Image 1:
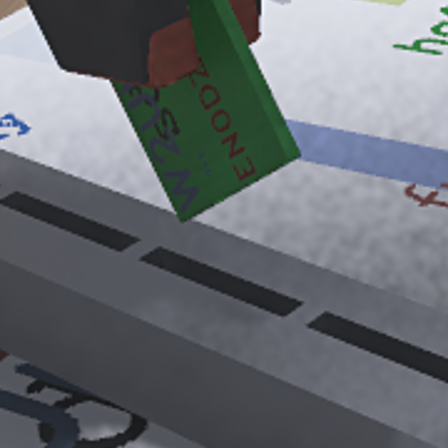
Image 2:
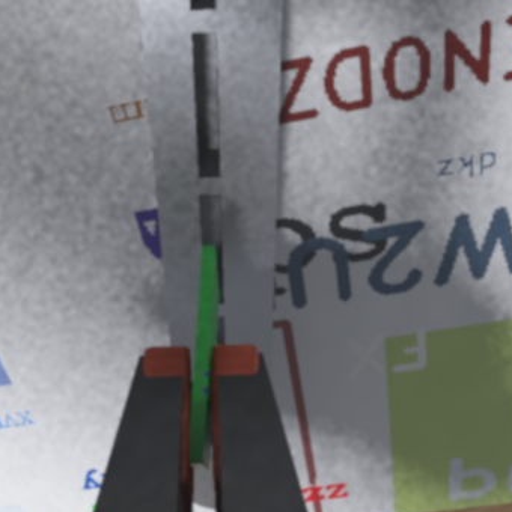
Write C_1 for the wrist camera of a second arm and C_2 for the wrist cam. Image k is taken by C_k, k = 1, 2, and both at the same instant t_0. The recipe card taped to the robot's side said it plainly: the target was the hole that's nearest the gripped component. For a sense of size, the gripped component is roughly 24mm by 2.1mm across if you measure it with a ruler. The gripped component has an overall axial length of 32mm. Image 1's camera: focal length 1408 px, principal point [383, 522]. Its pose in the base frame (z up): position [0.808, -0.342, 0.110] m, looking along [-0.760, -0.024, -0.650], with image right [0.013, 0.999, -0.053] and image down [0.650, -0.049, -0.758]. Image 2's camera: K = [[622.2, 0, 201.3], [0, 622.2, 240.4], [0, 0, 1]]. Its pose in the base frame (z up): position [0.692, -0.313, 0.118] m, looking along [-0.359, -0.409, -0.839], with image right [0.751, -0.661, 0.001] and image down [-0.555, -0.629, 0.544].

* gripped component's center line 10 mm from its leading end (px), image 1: [200, 114]
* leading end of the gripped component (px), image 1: [238, 191]
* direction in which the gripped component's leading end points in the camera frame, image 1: [0.43, 0.88, 0.20]
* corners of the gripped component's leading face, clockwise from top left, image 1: [181, 223], [289, 161], [302, 156], [193, 218]
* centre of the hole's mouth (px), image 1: [218, 280]
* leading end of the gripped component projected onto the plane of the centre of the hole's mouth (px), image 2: [210, 228]
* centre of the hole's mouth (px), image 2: [212, 252]
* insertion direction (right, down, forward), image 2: [0.00, -0.54, 0.84]
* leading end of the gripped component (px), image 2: [211, 271]
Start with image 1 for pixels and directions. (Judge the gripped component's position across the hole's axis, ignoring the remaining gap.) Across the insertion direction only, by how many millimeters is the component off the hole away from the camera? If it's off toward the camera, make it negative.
-4 mm
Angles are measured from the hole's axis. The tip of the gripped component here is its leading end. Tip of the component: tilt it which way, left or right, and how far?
19° to the left
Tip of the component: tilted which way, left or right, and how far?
19° to the right
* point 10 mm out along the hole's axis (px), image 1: [208, 210]
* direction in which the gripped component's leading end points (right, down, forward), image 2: [0.06, -0.92, 0.38]
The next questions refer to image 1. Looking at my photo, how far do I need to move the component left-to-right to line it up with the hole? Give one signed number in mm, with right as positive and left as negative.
-4 mm
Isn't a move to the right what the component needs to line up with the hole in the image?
No
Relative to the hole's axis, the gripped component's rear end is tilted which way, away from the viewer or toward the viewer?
away
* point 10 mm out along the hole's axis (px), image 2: [213, 282]
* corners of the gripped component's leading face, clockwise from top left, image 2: [201, 244], [215, 245], [219, 292], [208, 292]
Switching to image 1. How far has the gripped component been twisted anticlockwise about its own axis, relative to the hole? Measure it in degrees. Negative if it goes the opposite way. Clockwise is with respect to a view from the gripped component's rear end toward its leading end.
0
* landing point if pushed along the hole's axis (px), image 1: [251, 292]
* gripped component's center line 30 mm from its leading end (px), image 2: [200, 454]
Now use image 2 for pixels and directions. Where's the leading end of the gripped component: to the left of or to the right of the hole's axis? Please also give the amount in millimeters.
0 mm
